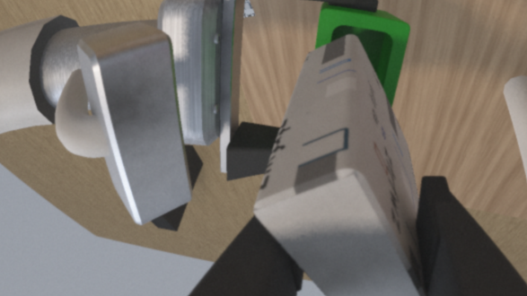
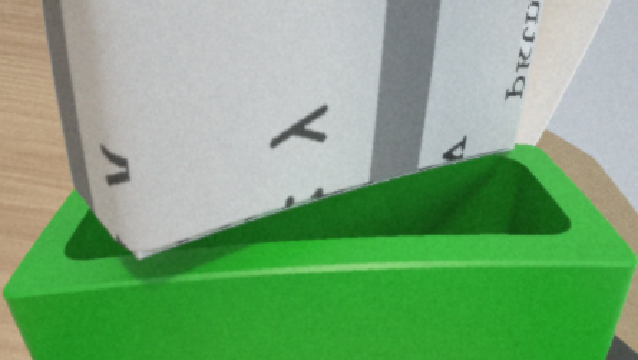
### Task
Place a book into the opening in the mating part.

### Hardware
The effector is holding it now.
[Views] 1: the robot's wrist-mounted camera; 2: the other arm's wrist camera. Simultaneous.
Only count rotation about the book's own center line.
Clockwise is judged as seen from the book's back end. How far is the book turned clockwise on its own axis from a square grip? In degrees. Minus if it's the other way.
-22.8
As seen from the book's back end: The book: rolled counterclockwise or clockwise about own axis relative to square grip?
counterclockwise
